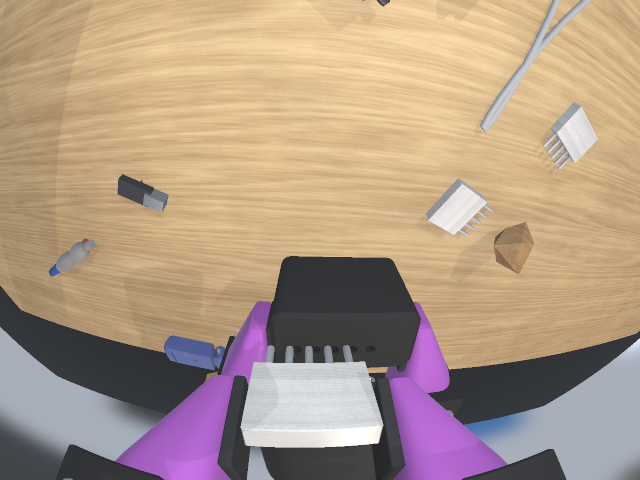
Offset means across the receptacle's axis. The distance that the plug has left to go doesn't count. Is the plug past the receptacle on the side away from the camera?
No
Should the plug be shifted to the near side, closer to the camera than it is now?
No
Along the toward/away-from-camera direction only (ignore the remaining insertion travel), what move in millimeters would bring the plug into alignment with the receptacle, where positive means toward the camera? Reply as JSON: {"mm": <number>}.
{"mm": -2}
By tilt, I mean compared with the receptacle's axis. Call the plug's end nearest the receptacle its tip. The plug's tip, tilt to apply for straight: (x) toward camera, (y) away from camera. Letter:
x
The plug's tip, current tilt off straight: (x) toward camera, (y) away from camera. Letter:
y
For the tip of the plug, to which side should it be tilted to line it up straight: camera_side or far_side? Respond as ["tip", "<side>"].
["tip", "camera_side"]
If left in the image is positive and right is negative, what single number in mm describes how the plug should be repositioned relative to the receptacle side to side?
-7 mm
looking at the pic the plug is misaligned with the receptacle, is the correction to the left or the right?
to the right
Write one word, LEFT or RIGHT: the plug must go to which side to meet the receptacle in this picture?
RIGHT
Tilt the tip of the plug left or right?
Right
